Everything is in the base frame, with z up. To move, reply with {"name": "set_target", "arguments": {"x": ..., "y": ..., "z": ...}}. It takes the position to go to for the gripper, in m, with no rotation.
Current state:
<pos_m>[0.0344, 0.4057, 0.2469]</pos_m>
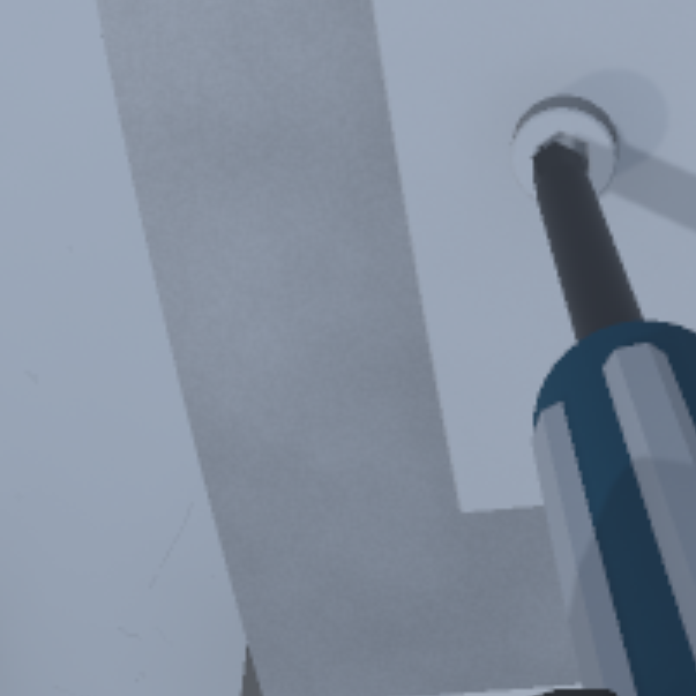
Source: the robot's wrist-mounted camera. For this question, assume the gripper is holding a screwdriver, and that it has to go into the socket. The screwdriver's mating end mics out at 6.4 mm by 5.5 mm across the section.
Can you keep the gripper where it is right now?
{"name": "set_target", "arguments": {"x": 0.0344, "y": 0.4057, "z": 0.2469}}
